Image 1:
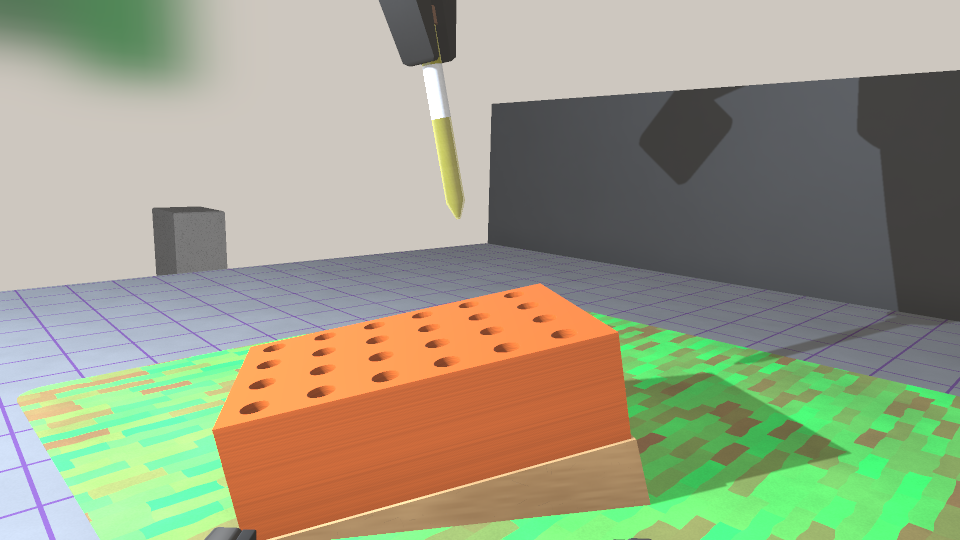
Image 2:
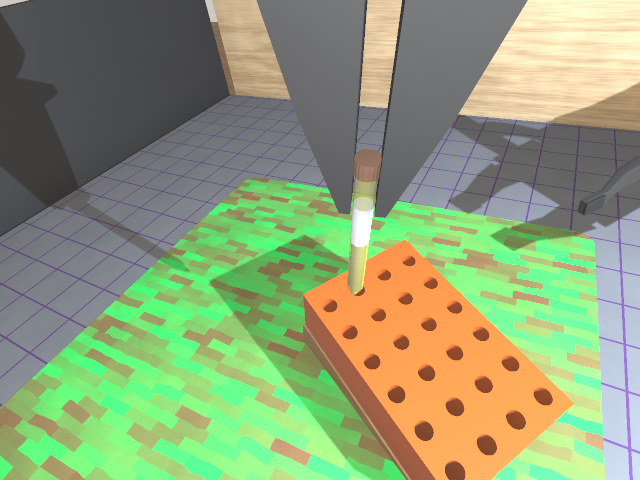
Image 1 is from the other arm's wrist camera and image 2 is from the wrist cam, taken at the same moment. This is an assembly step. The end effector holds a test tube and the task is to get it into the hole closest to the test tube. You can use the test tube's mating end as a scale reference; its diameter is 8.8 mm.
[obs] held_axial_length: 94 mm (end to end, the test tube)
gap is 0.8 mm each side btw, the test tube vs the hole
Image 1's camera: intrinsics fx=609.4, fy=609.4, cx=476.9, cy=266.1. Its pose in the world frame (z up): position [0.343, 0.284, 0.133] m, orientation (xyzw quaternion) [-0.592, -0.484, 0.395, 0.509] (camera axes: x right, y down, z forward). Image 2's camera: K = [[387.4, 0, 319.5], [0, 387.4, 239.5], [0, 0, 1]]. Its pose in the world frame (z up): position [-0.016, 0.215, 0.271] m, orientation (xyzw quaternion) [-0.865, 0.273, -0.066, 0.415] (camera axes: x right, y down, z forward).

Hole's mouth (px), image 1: (469, 304)
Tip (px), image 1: (458, 218)
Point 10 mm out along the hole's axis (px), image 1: (465, 285)
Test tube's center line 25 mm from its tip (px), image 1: (449, 165)
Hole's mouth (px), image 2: (349, 332)
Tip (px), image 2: (354, 293)
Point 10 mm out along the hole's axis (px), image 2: (350, 324)
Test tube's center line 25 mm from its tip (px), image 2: (356, 266)
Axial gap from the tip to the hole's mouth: 4.26 cm
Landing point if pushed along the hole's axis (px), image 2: (350, 328)
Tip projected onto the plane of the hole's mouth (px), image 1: (473, 304)
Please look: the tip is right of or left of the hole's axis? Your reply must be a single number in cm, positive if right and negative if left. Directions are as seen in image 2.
0.01
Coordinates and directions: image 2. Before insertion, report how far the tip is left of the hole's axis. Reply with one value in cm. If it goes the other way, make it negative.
-0.01
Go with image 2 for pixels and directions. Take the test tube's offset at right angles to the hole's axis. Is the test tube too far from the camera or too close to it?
Too far from the camera, by 2.5 mm.
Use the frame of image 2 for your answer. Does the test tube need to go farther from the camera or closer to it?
Closer to the camera, by 2.5 mm.
